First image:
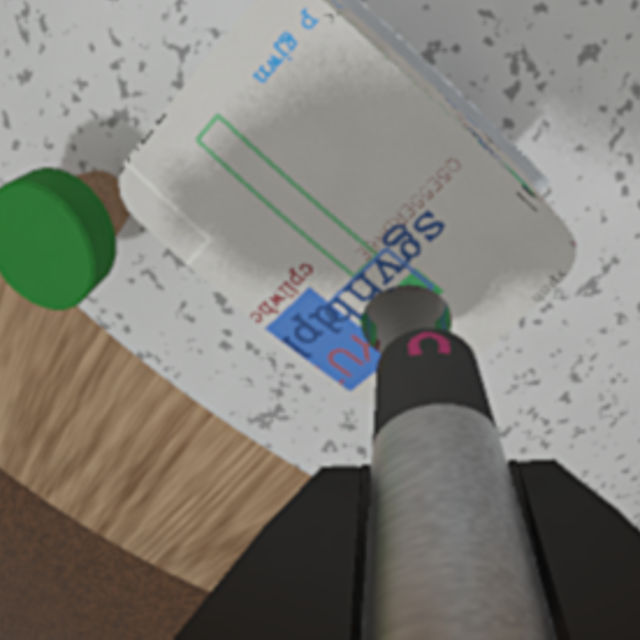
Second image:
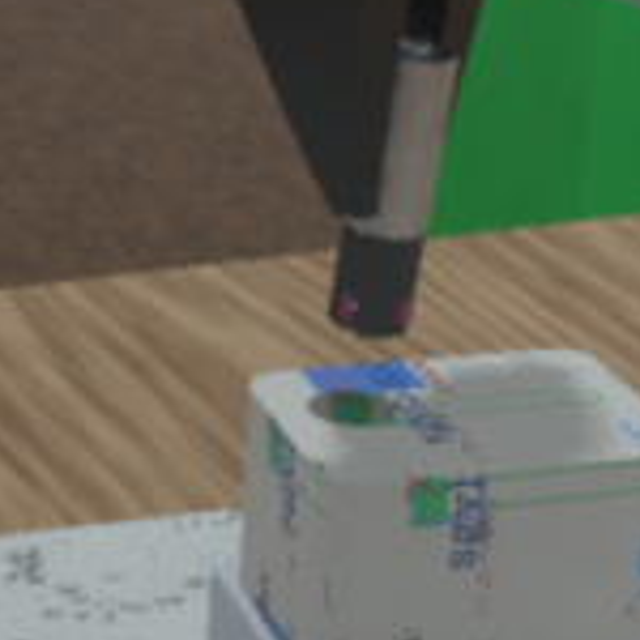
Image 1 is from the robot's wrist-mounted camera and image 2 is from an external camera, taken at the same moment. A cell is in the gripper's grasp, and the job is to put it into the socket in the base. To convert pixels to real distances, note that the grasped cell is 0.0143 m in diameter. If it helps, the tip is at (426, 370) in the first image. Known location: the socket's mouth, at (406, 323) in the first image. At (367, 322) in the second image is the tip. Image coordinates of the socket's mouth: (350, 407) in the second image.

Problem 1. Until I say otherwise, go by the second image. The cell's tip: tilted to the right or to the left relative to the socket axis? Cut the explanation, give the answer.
left

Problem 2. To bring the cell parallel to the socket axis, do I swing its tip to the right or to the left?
right

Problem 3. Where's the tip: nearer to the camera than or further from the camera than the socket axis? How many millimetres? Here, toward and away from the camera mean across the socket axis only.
3 mm nearer

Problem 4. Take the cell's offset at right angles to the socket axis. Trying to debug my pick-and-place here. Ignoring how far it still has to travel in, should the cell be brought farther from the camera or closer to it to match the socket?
Farther

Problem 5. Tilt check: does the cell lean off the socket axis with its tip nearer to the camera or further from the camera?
further

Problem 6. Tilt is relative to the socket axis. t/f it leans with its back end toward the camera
true
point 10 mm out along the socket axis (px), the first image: (408, 357)
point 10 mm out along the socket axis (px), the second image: (354, 355)
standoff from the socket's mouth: 18 mm
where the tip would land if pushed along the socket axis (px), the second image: (361, 416)
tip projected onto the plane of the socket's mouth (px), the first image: (420, 307)

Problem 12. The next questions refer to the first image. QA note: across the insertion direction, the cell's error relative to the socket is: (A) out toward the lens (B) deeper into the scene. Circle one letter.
A

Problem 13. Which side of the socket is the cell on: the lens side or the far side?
the lens side

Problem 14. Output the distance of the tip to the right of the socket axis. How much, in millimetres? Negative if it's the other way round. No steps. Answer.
3

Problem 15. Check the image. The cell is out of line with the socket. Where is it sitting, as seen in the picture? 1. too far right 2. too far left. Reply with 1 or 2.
1
